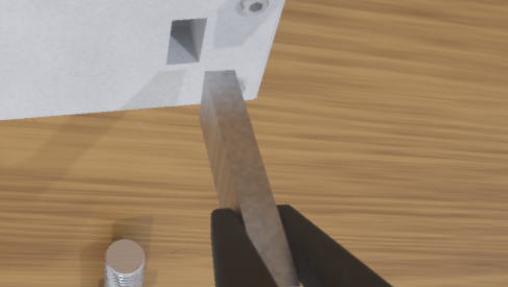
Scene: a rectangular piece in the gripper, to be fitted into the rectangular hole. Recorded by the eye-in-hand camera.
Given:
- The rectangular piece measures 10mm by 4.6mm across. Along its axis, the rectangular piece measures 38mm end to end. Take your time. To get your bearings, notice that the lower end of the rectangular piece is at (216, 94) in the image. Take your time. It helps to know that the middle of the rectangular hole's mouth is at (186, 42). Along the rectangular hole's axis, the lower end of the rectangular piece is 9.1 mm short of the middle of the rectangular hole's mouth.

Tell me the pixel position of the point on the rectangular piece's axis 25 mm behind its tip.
(251, 223)
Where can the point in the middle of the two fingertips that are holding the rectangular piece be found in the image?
(249, 219)
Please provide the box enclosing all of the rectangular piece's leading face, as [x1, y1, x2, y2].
[198, 69, 234, 117]
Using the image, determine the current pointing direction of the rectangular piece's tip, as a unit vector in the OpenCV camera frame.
[-0.09, -0.68, 0.72]
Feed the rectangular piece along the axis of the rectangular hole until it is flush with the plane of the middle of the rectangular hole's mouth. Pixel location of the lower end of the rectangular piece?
(204, 49)
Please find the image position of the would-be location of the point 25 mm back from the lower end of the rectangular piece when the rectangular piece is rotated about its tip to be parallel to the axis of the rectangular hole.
(253, 239)
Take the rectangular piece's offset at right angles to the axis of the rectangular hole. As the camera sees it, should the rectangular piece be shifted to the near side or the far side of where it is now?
the near side
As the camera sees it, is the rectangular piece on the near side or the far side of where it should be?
the far side
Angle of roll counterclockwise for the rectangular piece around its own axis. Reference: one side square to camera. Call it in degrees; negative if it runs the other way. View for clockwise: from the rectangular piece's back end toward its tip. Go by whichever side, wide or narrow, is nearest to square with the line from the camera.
-17
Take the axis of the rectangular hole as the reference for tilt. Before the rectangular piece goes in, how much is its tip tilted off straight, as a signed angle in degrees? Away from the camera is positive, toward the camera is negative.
+10°
